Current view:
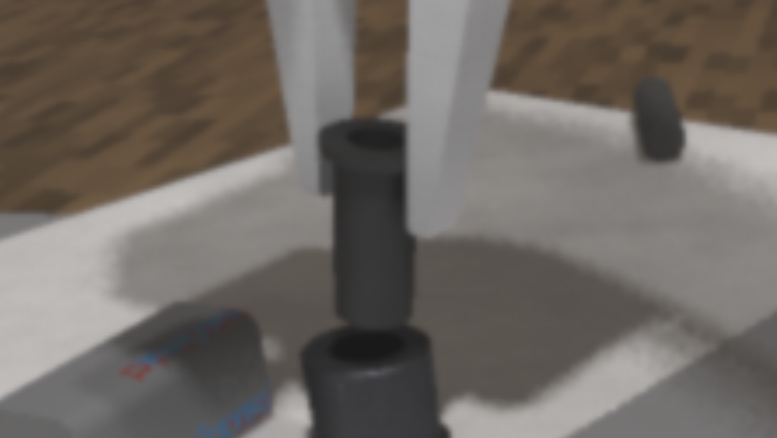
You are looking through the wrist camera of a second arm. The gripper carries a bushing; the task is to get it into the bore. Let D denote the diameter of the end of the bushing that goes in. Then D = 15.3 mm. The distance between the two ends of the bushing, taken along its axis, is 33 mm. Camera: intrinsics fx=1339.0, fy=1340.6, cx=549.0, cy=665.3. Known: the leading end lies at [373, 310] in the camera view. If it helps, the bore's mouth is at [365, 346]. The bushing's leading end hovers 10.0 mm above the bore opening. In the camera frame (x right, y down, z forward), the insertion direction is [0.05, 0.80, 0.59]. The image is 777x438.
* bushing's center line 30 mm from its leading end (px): [376, 154]
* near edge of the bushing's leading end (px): [375, 329]
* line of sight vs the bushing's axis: 63 degrees
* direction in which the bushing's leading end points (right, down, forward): [-0.10, 0.75, 0.66]
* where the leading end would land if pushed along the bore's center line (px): [380, 359]
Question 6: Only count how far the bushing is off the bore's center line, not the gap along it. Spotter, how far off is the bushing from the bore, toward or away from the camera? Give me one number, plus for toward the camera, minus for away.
+7.2 mm
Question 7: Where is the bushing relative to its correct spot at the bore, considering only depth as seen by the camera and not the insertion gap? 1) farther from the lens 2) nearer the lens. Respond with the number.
2
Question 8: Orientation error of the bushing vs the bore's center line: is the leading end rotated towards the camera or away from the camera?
away
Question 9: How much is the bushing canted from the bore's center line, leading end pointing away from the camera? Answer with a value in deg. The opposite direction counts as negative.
6
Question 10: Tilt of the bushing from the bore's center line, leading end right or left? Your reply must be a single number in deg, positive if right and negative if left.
-8
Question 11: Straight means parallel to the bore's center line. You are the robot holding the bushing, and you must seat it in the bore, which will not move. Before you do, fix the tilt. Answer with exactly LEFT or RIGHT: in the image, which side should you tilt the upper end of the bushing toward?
LEFT
